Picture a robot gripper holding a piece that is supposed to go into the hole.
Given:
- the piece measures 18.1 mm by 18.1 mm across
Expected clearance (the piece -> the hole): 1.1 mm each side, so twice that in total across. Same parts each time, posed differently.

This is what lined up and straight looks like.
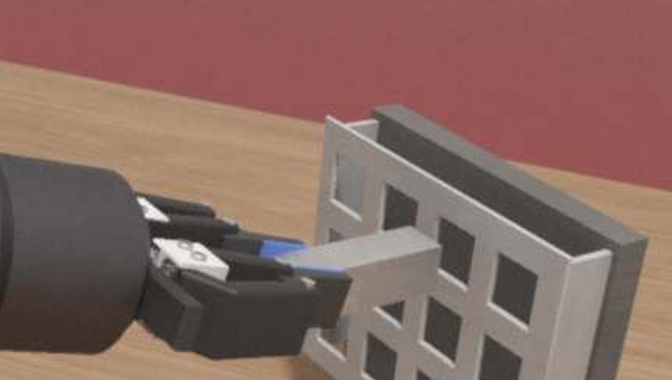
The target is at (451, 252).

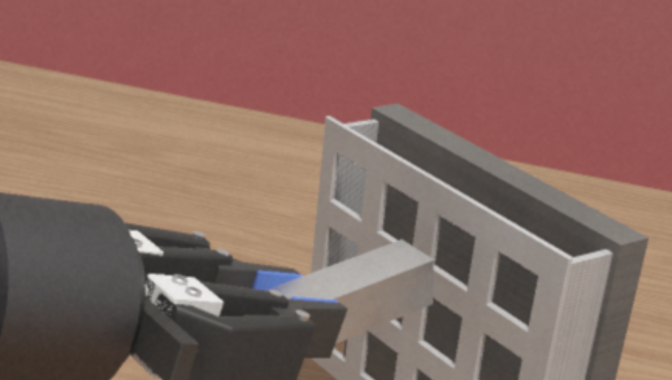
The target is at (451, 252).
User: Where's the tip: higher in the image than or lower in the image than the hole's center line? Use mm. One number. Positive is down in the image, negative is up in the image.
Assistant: 3.9
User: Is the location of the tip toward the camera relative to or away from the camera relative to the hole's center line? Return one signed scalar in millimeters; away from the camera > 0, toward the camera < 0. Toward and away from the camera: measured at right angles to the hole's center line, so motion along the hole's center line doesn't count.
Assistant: 1.2
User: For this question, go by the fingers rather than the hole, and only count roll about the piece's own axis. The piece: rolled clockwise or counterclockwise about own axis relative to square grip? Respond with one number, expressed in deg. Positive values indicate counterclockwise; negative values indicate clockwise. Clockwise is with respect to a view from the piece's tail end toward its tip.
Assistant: 0
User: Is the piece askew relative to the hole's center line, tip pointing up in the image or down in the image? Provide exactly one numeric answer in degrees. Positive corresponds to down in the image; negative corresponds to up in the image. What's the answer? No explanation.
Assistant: -6
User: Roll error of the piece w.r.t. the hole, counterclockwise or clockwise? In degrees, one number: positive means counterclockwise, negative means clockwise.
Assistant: 0
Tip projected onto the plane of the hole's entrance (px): (452, 263)
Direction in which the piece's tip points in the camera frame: [0.82, -0.32, 0.47]

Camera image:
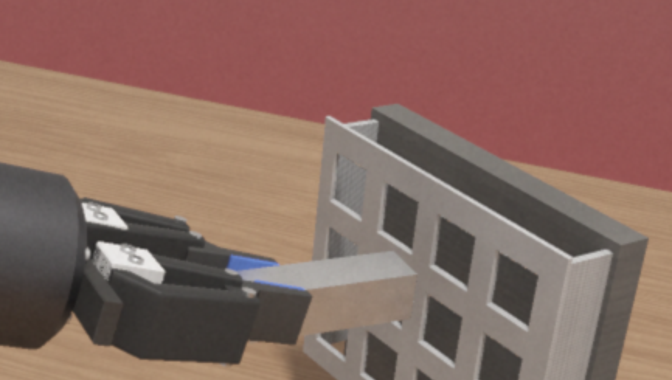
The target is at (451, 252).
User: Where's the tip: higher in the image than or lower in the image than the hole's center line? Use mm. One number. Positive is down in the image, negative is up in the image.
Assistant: 7.2
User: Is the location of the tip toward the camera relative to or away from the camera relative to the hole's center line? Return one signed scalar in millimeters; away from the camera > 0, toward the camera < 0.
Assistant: 6.1
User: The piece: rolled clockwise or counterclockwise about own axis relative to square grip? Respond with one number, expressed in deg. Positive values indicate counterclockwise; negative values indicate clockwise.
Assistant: -5
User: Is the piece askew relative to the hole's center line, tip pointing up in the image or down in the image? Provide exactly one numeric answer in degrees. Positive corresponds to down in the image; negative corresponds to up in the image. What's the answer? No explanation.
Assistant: 5
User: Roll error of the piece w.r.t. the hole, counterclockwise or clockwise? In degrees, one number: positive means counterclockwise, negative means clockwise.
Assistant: -1
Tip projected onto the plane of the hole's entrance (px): (446, 273)
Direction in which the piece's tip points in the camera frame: [0.91, -0.14, 0.39]

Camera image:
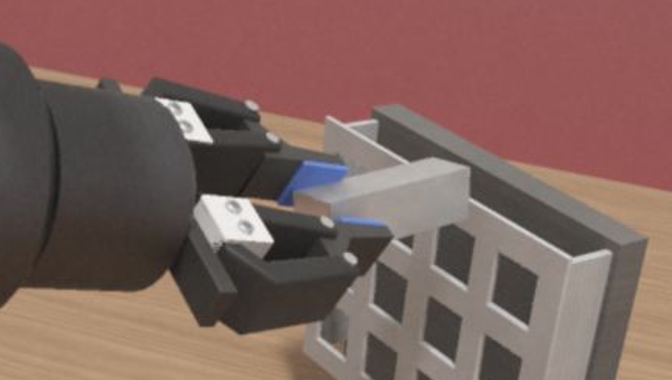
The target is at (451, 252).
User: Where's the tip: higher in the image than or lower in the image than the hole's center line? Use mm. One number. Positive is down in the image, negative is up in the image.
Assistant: -22.3
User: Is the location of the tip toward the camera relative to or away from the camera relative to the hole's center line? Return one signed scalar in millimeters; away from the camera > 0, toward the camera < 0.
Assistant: -16.0
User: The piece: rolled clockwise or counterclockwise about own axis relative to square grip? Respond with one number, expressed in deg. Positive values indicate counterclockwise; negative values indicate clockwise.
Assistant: 31
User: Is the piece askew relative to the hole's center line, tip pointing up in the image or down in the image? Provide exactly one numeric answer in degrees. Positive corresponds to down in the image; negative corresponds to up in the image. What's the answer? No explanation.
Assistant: -3
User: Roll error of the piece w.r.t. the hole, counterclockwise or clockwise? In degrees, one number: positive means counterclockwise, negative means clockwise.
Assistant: 9
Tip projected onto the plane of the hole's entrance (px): (466, 184)
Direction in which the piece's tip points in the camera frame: [0.78, -0.25, 0.58]

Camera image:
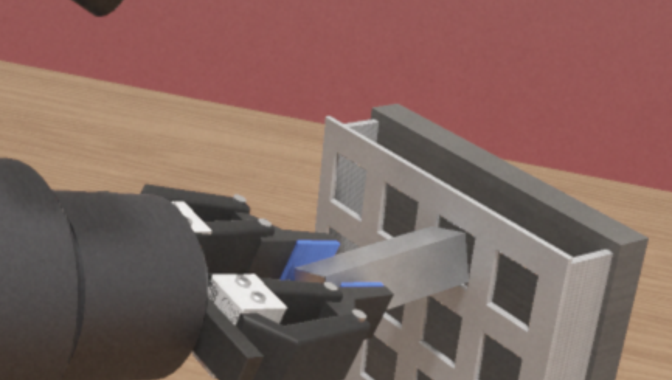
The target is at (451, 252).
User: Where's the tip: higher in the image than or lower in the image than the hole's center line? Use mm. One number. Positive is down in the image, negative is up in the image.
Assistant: 0.4
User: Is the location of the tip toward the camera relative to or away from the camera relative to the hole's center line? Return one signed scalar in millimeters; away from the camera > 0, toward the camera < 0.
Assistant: -0.2
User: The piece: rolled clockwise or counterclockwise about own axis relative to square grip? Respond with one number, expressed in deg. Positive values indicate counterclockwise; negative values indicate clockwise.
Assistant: 26
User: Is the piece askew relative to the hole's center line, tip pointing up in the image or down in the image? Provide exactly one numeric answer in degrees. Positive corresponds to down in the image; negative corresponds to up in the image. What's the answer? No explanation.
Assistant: -3
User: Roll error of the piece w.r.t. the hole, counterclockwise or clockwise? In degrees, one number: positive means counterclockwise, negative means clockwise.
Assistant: 15
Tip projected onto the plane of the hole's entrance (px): (452, 253)
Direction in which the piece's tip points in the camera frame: [0.80, -0.27, 0.54]

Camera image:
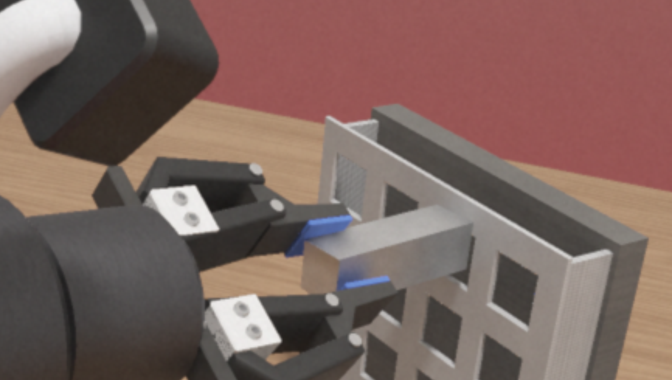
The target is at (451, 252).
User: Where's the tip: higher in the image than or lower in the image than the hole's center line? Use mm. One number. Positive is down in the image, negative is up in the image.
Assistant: -5.4
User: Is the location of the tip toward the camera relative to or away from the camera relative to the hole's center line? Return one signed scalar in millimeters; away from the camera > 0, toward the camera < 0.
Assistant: -3.7
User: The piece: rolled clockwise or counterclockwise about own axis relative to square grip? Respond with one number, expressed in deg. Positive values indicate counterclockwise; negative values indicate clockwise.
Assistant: 31
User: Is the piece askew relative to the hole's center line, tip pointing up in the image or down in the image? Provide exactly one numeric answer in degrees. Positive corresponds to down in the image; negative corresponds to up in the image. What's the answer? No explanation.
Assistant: -2
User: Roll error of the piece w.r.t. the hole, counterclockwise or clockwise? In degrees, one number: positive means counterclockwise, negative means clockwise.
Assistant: 1
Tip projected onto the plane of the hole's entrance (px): (454, 235)
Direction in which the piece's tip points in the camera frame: [0.77, -0.24, 0.60]
